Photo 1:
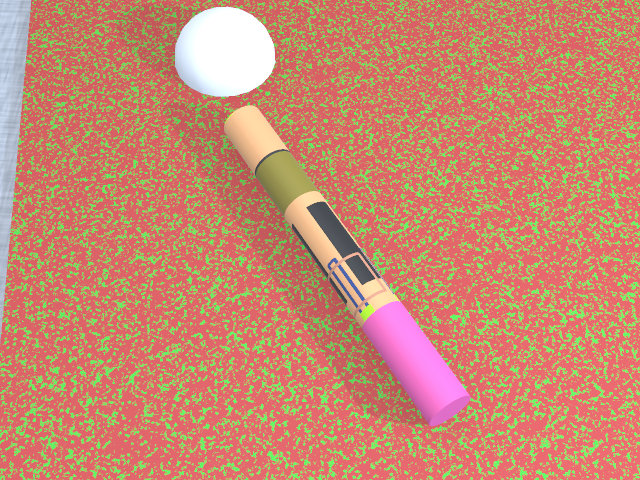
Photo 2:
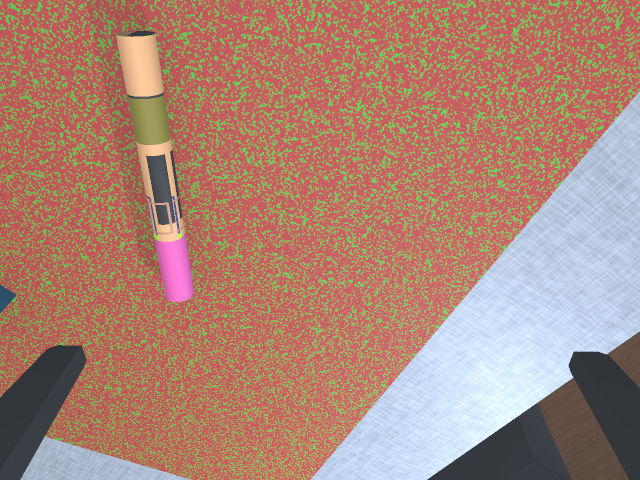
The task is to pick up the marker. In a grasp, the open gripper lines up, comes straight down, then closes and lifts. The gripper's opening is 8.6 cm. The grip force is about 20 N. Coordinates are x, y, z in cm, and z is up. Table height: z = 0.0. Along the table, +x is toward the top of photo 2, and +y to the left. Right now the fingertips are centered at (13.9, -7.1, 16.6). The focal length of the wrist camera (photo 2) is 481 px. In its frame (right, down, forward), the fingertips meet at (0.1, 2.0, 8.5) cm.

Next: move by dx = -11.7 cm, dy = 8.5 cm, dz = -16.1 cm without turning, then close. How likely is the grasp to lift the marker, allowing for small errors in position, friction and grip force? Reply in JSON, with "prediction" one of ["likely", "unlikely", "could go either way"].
{"prediction": "unlikely"}

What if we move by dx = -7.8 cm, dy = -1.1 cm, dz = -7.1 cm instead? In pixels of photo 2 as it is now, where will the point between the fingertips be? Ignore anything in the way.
(355, 368)

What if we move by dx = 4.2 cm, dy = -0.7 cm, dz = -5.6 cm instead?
(358, 43)
